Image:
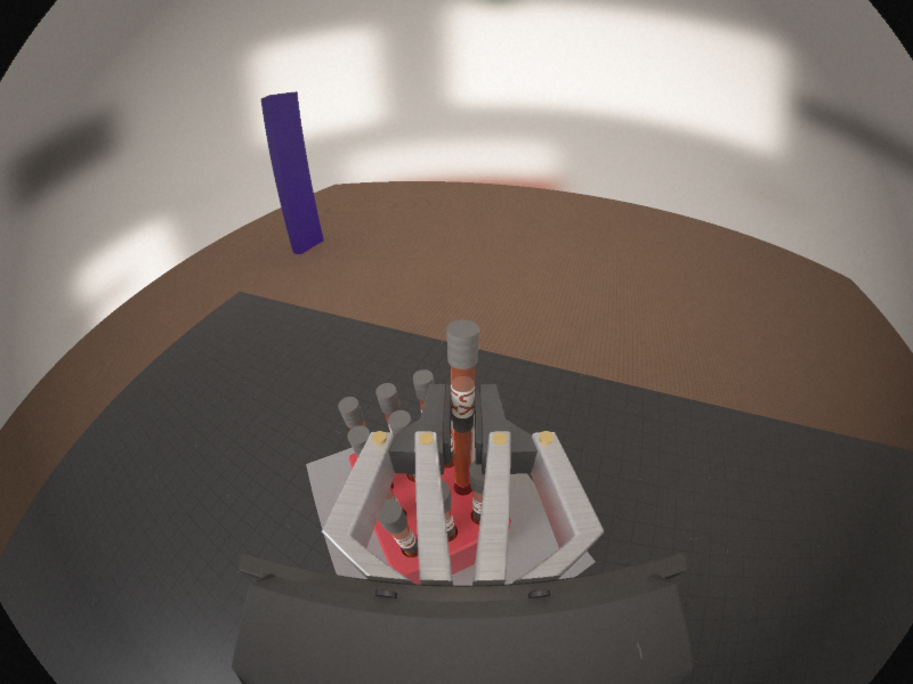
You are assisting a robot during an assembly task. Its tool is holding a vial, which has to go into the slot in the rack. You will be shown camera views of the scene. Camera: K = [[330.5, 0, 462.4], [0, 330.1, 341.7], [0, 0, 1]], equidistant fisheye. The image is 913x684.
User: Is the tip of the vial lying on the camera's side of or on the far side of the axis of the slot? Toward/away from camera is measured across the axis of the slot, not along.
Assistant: camera's side
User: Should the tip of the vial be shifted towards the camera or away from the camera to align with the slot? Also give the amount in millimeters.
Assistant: 2.8 mm away
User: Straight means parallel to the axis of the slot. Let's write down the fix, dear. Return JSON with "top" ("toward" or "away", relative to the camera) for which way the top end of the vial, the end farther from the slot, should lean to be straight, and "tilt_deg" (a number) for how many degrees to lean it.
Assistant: {"top": "toward", "tilt_deg": 3}
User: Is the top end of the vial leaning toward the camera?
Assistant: No
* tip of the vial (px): (462, 480)
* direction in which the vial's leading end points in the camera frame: [0.00, 0.81, 0.59]
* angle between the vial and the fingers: 90 degrees
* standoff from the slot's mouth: 13.0 mm
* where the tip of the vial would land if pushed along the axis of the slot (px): (463, 491)
